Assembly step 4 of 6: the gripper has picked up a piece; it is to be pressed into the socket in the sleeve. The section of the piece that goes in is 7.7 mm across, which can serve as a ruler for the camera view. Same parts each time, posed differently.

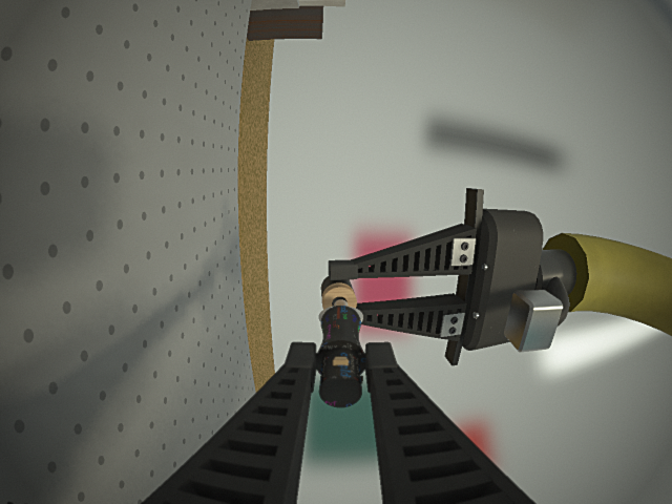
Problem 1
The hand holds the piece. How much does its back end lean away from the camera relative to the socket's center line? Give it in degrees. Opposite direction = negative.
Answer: -5
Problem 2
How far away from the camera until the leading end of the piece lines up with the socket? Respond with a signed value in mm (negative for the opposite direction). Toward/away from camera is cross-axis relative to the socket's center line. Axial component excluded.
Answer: 2
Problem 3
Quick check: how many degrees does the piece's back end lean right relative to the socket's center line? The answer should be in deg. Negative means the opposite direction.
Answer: -5
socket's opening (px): (339,303)

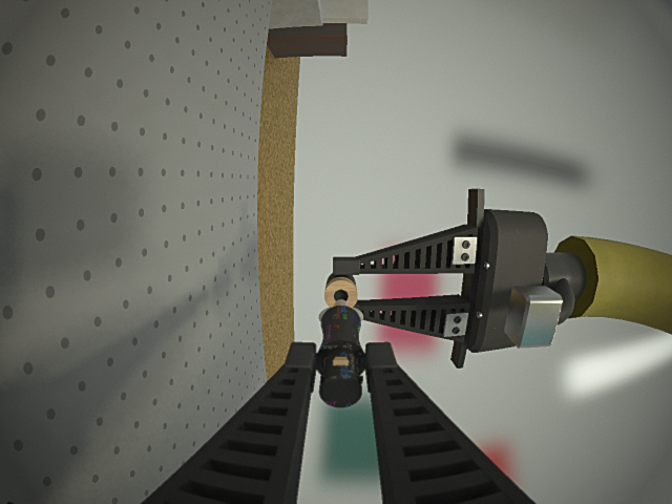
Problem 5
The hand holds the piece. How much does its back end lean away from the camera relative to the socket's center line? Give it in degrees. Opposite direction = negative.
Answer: 0
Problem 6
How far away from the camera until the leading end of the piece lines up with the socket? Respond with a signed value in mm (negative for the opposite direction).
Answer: 0
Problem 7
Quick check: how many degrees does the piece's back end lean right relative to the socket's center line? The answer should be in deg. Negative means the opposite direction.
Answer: 0
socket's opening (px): (341,296)

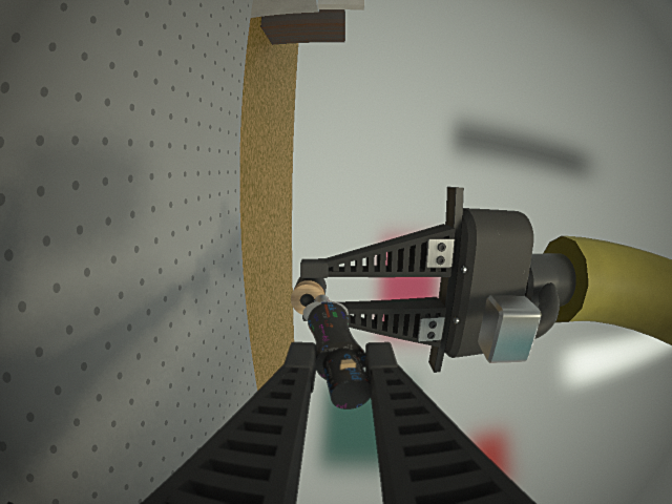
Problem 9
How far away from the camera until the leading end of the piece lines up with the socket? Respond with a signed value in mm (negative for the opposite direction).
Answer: 7
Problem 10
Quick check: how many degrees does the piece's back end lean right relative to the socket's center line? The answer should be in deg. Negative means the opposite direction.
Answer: 11
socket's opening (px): (307,300)

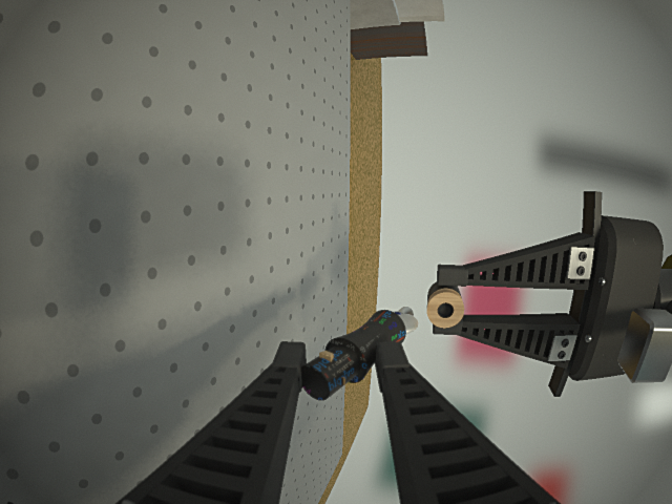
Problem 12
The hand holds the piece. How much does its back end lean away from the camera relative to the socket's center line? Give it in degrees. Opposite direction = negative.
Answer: -1
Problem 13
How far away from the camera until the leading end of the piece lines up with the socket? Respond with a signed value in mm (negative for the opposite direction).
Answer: -2
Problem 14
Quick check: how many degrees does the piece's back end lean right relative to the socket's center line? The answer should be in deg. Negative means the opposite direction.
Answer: -19
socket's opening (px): (445,310)

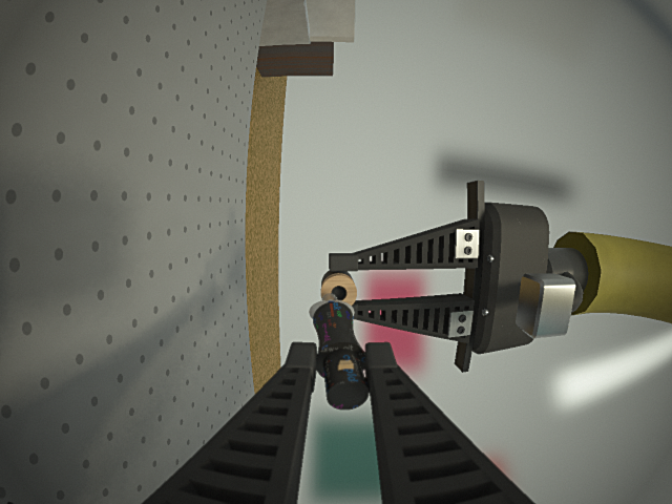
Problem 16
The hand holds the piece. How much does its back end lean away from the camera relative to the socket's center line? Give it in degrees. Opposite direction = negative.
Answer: 9
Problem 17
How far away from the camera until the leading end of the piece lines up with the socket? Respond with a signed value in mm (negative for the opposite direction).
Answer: -2
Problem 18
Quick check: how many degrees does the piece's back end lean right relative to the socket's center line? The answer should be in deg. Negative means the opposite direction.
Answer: 3
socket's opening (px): (339,293)

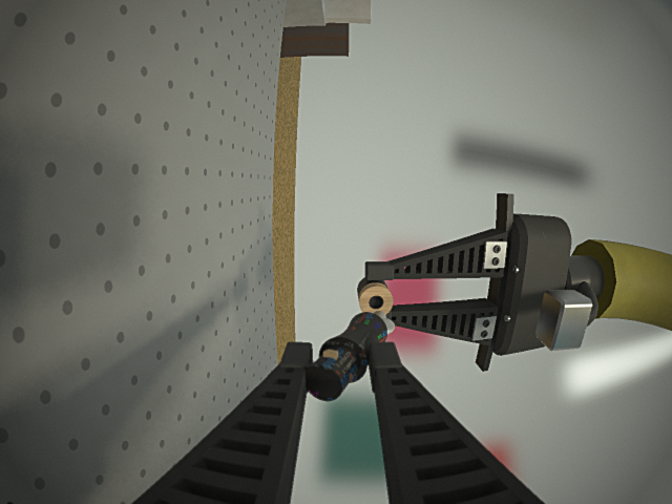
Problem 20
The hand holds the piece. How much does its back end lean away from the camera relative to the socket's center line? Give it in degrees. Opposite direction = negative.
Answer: -13
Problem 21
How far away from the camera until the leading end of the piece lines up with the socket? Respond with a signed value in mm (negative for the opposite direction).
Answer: -3
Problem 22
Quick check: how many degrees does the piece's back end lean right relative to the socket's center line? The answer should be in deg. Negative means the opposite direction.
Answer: -18
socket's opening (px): (376,302)

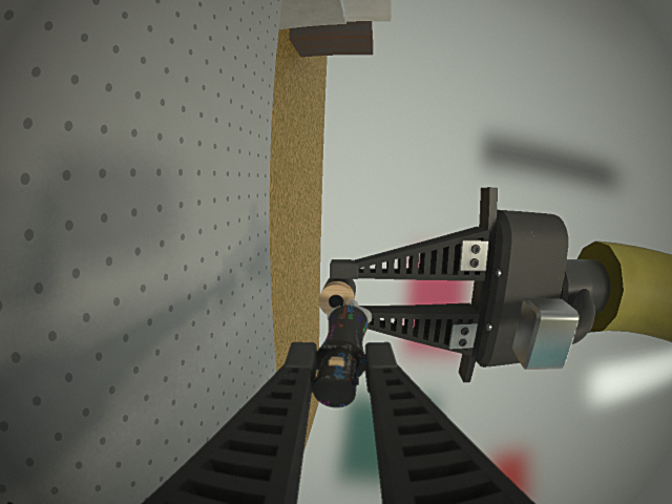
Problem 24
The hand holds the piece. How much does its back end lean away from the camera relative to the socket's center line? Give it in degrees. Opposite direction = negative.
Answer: 0
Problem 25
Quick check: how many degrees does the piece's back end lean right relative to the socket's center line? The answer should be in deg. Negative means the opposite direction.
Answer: 0
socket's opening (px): (336,301)
